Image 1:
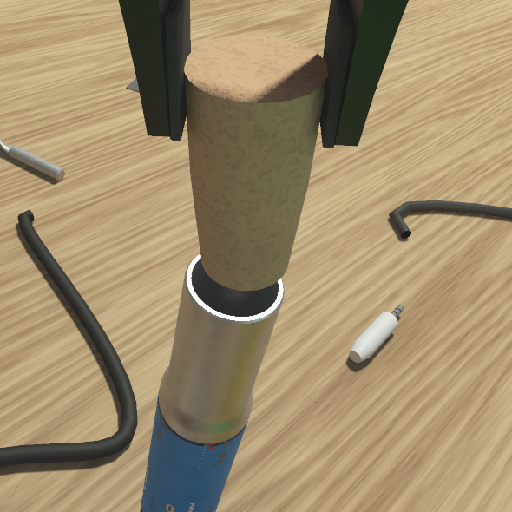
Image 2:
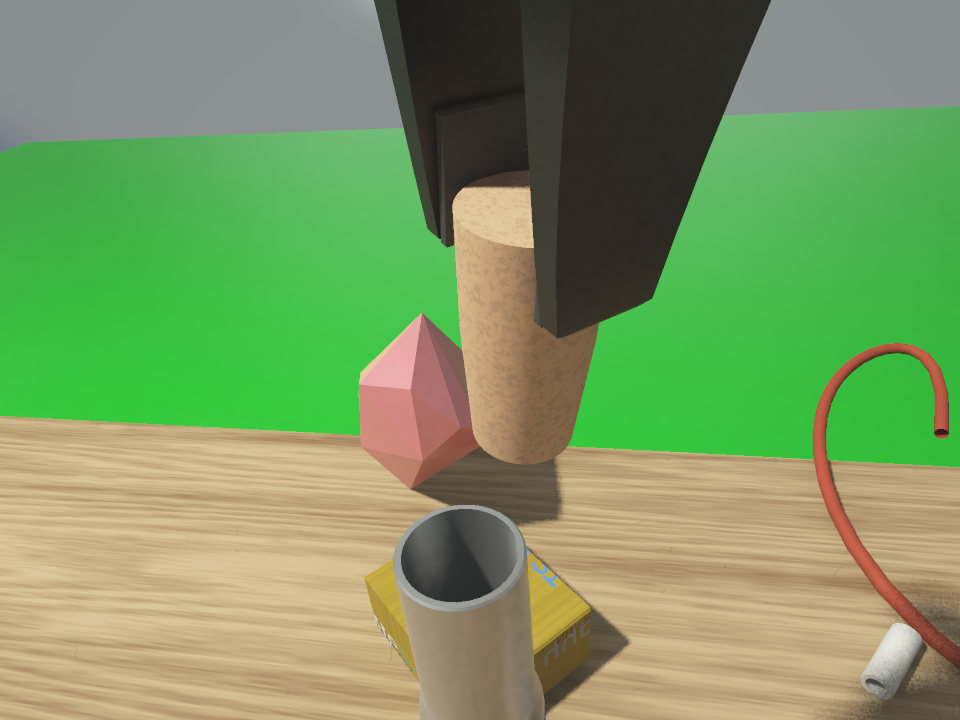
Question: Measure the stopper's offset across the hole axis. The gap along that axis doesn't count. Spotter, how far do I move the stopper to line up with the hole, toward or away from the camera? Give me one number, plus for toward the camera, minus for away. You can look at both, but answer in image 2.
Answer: +5.5 mm
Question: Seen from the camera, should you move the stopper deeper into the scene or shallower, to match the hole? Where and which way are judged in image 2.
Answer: Shallower
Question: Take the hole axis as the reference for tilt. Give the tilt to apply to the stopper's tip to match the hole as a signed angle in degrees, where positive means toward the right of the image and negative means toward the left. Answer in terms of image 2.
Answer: +4°
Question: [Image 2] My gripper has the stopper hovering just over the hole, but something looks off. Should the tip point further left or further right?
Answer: Further right.
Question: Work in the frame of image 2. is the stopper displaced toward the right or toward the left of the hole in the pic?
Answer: toward the right
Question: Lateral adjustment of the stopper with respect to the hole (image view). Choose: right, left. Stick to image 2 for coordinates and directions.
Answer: Left
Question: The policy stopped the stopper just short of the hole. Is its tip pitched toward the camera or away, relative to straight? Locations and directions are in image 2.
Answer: Its tip is pitched away from the camera.
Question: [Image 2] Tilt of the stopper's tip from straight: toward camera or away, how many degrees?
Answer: Away, 7°
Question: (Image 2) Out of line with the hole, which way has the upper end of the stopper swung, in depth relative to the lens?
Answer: Toward the lens
